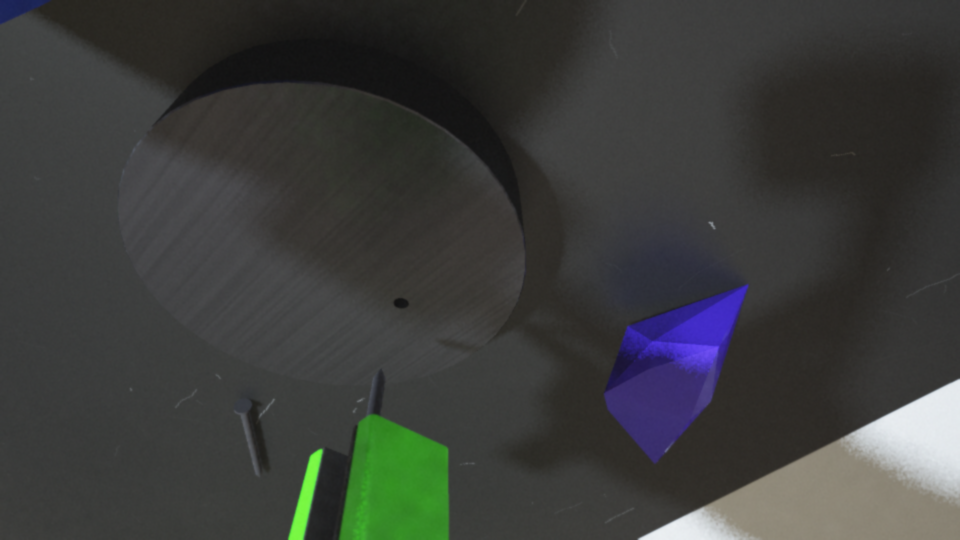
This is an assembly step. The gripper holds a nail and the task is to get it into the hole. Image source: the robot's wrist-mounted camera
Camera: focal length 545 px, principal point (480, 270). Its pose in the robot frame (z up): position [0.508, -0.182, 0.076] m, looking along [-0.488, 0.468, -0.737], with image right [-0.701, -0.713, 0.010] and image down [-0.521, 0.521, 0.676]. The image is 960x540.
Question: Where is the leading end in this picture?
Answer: (381, 369)
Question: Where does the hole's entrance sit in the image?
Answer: (401, 303)
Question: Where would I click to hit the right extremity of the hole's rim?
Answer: (408, 304)
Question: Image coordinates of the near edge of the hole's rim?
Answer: (401, 298)
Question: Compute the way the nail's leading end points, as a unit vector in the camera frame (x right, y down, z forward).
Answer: [-0.08, -0.38, 0.92]
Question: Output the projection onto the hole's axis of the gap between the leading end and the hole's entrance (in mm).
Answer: 17 mm
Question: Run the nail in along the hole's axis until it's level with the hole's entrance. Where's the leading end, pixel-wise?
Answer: (389, 312)
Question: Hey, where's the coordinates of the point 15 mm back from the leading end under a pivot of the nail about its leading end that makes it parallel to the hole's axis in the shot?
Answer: (371, 428)
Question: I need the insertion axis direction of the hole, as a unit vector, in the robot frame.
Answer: [0.00, 0.00, -1.00]
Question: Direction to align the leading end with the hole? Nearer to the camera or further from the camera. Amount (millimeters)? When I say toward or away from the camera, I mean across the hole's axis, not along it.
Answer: Nearer, 4 mm
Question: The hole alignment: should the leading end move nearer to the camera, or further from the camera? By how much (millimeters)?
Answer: Nearer, 4 mm
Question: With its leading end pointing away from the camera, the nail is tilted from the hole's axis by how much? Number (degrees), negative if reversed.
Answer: 20
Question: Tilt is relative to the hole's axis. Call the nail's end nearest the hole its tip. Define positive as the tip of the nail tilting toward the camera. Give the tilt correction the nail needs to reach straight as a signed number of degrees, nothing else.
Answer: 20
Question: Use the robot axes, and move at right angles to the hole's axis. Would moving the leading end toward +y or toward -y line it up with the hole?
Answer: -y
